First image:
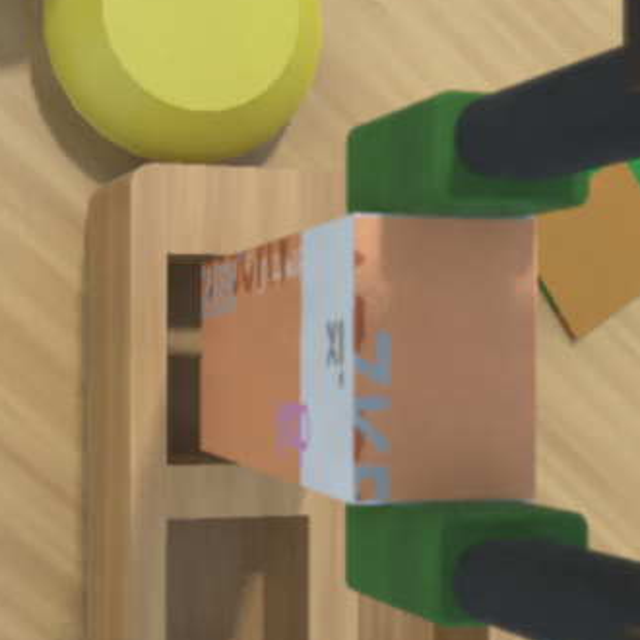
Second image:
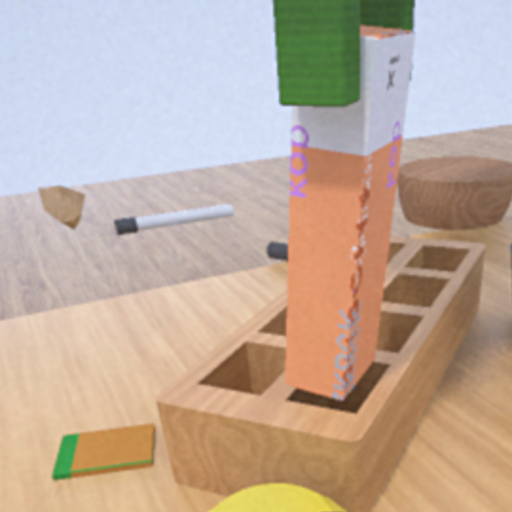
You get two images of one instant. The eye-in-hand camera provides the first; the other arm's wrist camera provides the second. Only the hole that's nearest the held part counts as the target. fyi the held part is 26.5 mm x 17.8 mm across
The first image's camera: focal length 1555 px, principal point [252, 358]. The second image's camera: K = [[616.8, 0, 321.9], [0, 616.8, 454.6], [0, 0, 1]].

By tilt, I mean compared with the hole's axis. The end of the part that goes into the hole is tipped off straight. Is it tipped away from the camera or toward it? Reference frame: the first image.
away
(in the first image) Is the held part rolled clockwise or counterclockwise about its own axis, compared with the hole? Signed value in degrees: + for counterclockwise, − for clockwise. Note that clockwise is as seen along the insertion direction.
0
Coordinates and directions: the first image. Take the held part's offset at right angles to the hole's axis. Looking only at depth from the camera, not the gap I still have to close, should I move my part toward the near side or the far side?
Toward the near side.
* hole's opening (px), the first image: [239, 359]
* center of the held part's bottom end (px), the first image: [261, 357]
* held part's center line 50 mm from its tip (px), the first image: [351, 358]
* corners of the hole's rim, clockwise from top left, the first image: [166, 253], [309, 256], [309, 462], [166, 465]
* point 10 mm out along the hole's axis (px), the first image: [260, 359]
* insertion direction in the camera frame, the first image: [-0.30, 0.00, 0.95]
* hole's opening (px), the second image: [340, 381]
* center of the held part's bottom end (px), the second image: [331, 371]
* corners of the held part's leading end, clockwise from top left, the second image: [322, 345], [374, 359], [343, 401], [285, 384]
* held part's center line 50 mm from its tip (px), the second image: [345, 195]
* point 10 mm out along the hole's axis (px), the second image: [339, 351]
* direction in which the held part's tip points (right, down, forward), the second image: [-0.06, 0.78, 0.62]
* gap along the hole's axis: 3.1 mm
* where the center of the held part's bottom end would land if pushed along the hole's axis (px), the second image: [332, 380]
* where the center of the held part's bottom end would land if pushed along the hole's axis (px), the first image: [254, 357]
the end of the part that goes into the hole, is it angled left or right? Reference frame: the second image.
left
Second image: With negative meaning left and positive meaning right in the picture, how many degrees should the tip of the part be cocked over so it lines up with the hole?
6°
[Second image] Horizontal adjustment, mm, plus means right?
2.4 mm
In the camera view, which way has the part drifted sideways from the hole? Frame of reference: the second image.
To the left
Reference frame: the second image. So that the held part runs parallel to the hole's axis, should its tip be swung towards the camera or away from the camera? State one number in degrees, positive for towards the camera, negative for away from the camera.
2
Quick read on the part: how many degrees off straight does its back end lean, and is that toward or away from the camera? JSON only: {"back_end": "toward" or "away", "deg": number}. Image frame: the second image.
{"back_end": "toward", "deg": 2}
